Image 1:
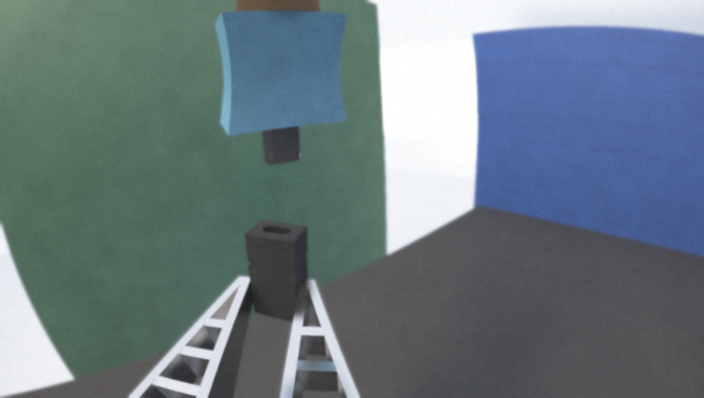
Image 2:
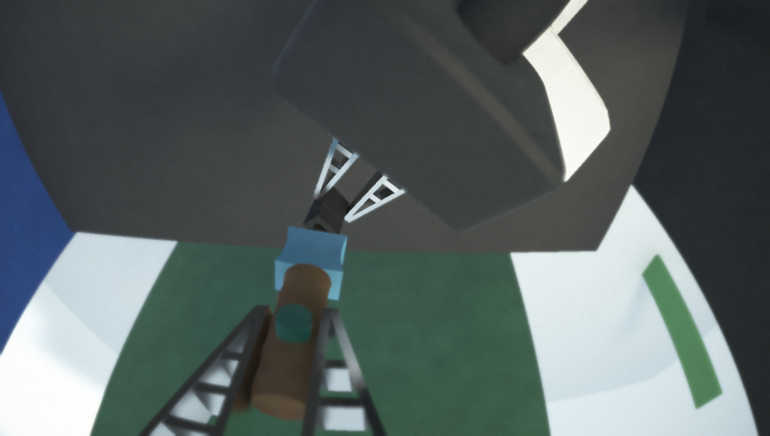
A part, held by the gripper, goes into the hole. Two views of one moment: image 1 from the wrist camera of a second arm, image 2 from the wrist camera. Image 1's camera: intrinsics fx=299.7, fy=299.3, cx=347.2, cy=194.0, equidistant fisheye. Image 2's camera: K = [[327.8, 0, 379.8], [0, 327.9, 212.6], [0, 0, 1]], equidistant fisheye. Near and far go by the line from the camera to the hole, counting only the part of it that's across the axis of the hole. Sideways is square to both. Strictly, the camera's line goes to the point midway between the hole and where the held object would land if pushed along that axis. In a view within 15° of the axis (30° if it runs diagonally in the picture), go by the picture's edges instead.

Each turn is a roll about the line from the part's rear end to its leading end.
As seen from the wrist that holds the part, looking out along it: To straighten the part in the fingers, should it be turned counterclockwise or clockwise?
Counterclockwise
